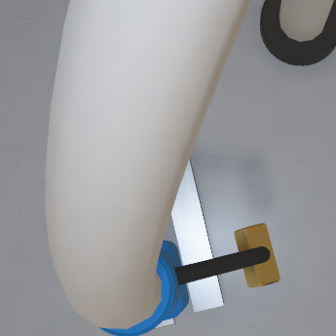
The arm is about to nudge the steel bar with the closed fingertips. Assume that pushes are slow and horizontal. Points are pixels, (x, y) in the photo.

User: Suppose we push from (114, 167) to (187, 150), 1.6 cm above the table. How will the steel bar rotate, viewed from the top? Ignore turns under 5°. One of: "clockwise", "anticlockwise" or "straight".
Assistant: clockwise
